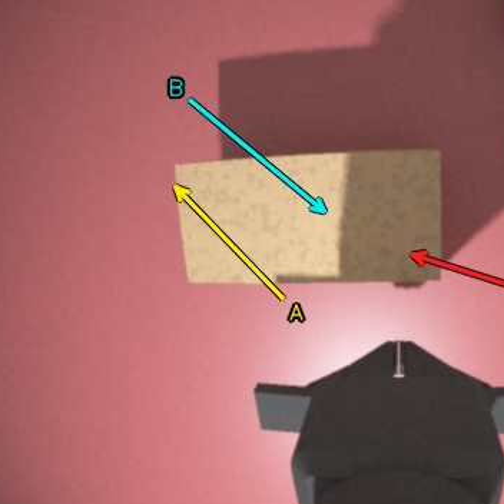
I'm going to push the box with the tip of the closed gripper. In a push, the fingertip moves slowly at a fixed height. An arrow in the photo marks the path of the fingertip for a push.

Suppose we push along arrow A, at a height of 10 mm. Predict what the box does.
It slides, and turns clockwise by about 30° (seen from above).
